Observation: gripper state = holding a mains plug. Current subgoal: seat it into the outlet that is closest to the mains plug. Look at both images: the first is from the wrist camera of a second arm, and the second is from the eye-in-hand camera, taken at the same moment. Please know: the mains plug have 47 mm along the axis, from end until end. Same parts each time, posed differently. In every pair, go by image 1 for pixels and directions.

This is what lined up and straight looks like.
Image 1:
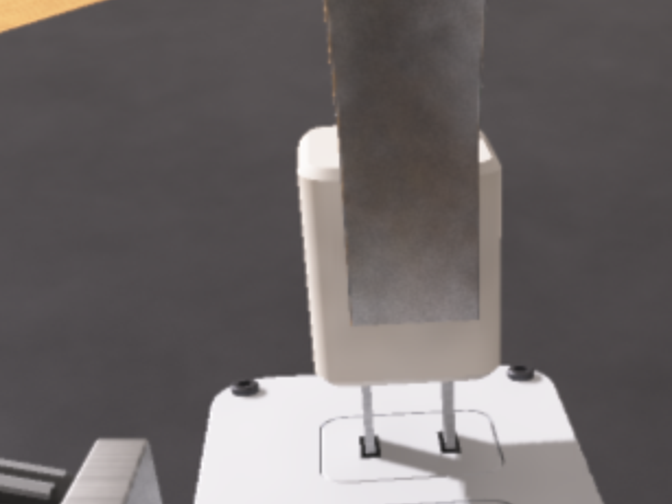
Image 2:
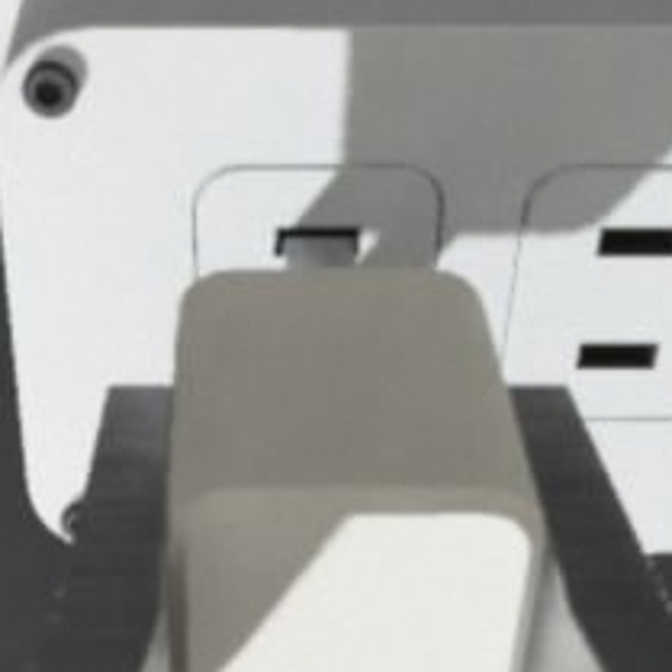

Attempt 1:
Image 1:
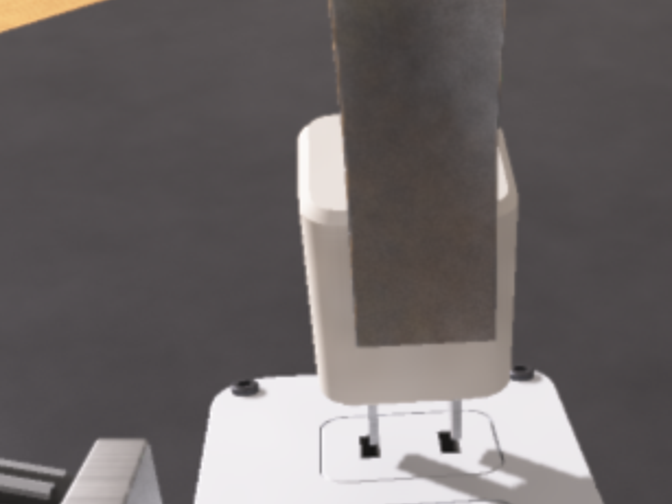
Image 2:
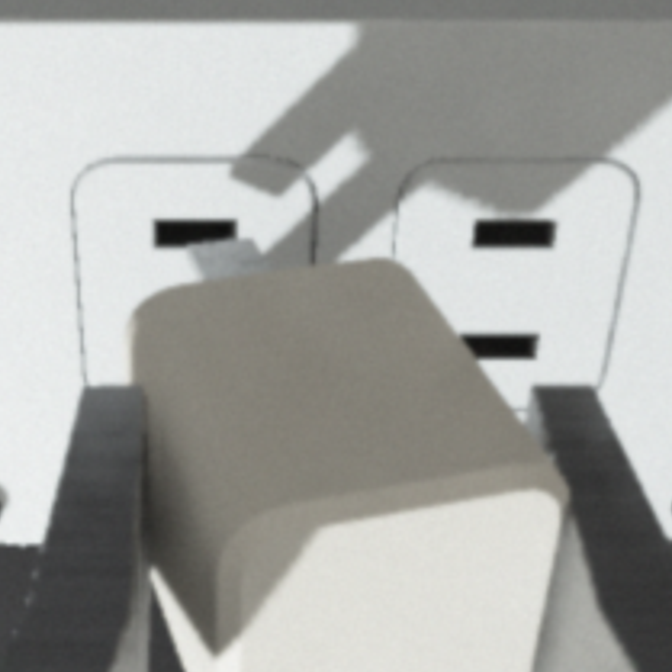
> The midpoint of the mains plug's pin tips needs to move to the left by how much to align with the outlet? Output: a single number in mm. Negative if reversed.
0.9

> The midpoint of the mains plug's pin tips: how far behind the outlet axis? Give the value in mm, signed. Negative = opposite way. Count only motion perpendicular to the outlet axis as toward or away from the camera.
-2.1

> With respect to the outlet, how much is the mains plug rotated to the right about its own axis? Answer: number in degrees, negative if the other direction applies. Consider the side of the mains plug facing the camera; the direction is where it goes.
0

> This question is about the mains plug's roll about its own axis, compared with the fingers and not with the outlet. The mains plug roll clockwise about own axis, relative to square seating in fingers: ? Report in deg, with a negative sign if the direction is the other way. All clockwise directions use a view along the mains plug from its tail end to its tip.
1
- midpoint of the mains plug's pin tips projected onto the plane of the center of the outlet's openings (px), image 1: (415, 450)
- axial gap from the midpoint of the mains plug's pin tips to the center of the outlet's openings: 3.6 mm

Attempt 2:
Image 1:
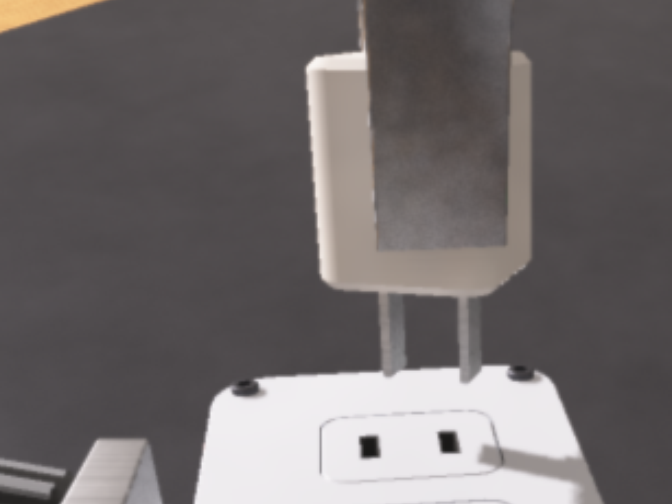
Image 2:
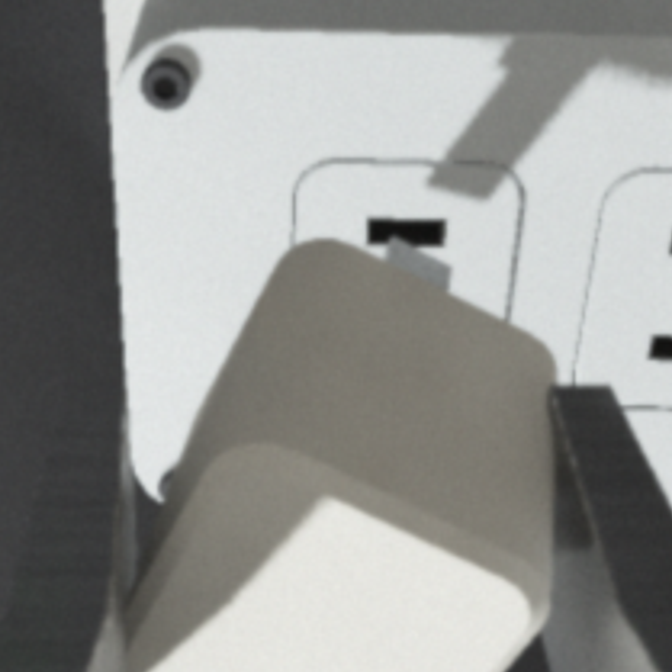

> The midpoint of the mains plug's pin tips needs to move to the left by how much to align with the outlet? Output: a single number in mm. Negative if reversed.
4.0

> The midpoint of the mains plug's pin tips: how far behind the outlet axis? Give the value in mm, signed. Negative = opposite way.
2.1

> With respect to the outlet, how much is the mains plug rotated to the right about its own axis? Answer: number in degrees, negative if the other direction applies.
-24

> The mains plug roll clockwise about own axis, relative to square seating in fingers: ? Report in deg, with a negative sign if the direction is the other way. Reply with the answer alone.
23
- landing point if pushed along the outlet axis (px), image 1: (434, 437)
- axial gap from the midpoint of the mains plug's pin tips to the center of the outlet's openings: 10.8 mm

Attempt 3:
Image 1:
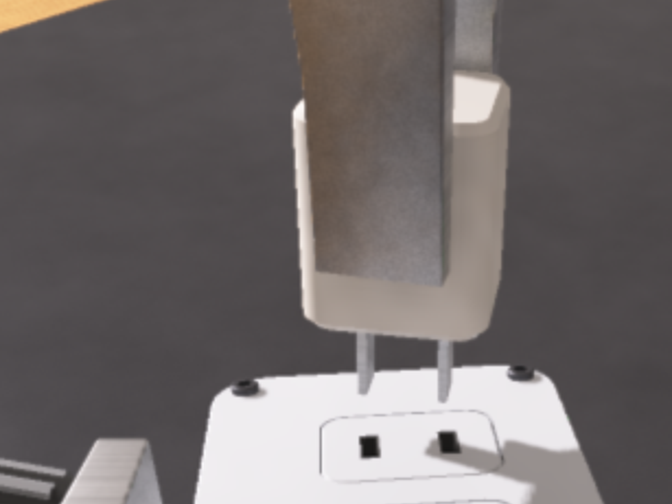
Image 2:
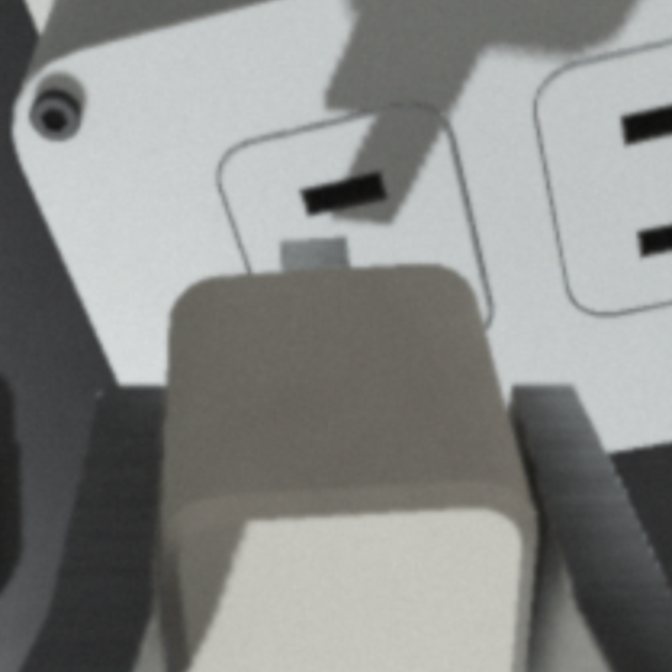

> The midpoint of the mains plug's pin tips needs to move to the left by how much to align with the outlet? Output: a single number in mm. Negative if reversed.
-0.3

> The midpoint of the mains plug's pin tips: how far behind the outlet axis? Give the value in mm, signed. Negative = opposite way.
4.4

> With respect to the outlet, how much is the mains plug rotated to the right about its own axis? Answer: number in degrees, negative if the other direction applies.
-13

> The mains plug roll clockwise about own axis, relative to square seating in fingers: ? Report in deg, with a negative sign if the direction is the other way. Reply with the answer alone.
-4
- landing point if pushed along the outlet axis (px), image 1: (407, 432)
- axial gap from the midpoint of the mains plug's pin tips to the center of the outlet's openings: 7.5 mm

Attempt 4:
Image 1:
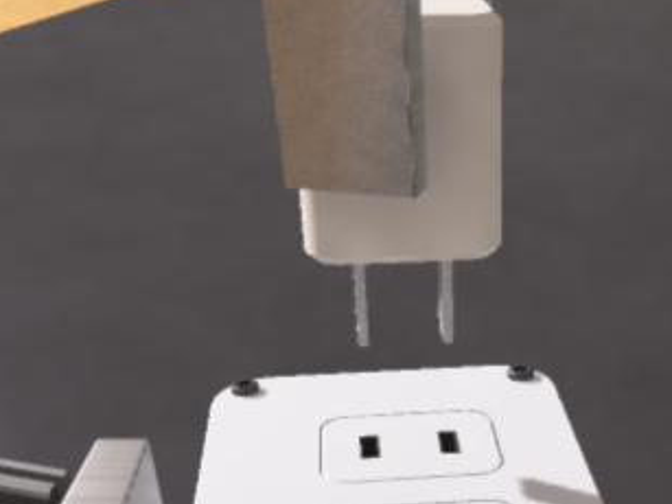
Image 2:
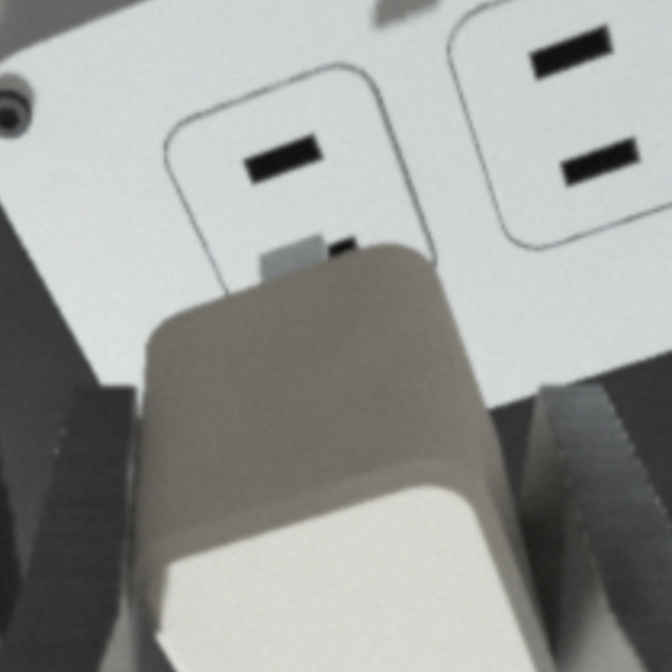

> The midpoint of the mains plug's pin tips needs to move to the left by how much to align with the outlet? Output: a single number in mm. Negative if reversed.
0.0

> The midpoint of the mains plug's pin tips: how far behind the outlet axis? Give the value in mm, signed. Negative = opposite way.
-0.2

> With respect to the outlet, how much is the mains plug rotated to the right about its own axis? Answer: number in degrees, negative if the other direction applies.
0

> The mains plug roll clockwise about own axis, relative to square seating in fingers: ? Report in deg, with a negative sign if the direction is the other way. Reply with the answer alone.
-22
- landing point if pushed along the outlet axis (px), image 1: (409, 444)
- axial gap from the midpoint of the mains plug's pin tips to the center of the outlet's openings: 18.4 mm

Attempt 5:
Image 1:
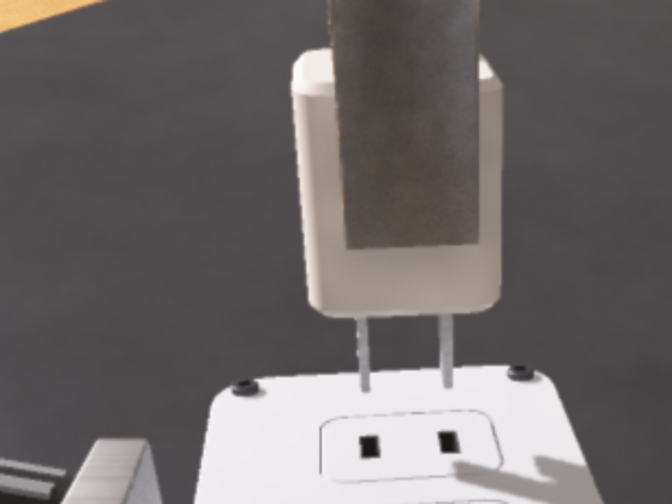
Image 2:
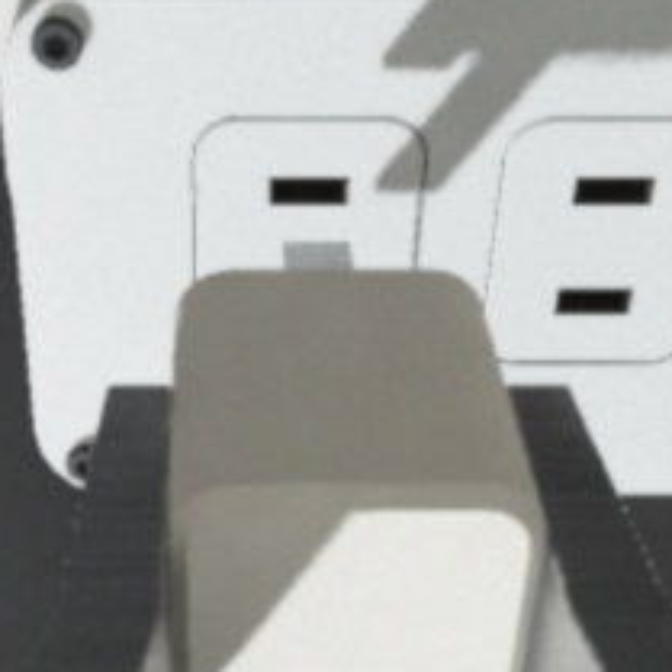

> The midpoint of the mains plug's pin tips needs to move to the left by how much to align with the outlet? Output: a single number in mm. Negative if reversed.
-0.1

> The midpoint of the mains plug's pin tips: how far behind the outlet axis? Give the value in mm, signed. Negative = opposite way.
-0.1

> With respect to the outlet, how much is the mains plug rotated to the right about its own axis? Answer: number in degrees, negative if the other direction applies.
0

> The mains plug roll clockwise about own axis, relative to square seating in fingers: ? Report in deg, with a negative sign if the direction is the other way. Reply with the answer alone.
0
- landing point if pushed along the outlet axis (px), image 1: (408, 444)
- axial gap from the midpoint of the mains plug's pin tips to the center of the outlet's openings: 10.7 mm
